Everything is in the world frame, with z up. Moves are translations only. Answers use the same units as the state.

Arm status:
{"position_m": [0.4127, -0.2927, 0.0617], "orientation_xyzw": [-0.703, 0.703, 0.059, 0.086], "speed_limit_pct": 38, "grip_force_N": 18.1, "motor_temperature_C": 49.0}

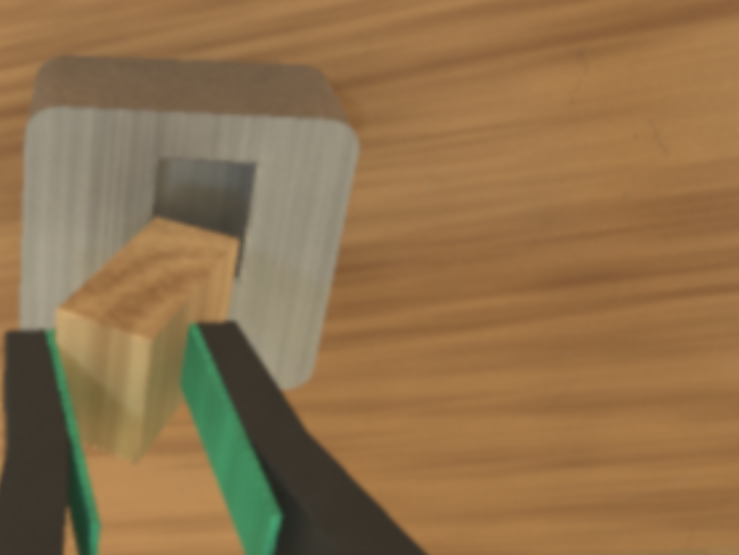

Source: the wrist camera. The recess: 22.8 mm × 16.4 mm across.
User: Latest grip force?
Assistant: 18.1 N

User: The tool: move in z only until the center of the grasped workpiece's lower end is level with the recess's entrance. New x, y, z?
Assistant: [0.4127, -0.2927, 0.0492]

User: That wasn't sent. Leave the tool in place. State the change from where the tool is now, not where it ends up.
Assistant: [0.0000, 0.0000, 0.0000]
